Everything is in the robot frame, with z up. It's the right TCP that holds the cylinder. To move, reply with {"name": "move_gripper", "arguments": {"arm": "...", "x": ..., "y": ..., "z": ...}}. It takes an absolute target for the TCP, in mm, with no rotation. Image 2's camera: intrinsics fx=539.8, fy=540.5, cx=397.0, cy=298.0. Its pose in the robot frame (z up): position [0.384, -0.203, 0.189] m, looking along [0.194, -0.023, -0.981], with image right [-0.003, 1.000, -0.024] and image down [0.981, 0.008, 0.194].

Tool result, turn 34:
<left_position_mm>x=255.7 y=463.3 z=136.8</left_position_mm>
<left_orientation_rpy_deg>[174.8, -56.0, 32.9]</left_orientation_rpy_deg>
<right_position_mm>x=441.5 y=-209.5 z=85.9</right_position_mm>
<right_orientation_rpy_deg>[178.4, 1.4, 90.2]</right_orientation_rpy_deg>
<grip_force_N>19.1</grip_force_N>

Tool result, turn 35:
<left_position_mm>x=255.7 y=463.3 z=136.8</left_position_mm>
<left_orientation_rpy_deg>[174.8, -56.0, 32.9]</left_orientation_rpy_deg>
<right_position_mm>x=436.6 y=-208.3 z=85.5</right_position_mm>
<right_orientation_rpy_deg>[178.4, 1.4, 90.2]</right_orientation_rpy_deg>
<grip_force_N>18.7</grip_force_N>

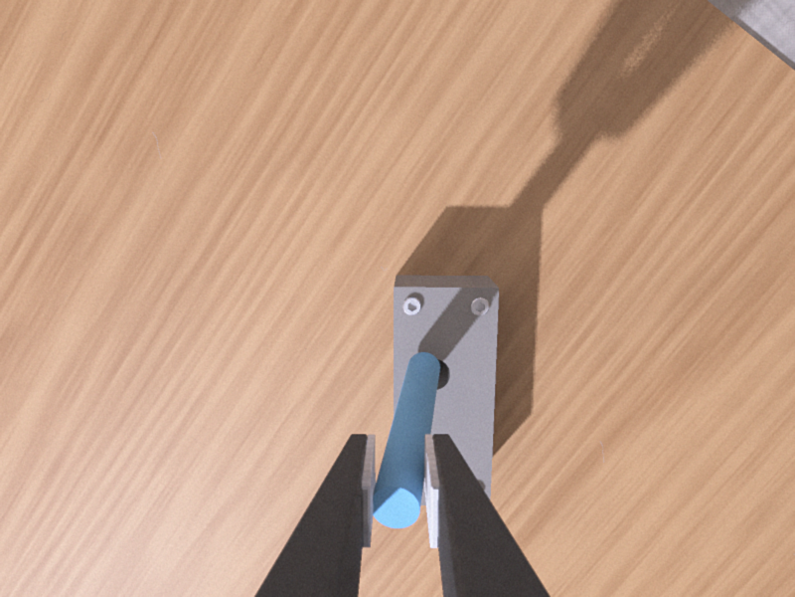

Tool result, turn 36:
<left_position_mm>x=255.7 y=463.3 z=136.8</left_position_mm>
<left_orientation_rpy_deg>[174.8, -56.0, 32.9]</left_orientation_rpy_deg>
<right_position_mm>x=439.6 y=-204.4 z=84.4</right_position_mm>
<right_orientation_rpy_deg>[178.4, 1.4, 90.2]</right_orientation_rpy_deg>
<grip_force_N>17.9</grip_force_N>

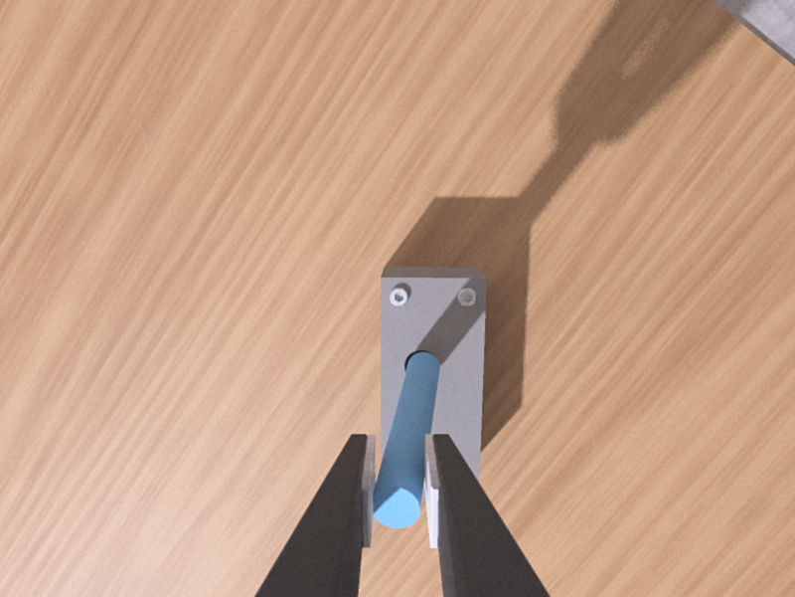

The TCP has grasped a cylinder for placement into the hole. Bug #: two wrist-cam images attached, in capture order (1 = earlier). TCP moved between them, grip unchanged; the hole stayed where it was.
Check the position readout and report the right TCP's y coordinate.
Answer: -204.4 mm
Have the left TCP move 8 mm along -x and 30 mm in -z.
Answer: {"name": "move_gripper", "arguments": {"arm": "left", "x": 247.7, "y": 463.3, "z": 106.8}}
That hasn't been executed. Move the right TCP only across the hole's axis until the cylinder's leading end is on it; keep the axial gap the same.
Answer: {"name": "move_gripper", "arguments": {"arm": "right", "x": 440.5, "y": -205.2, "z": 84.4}}
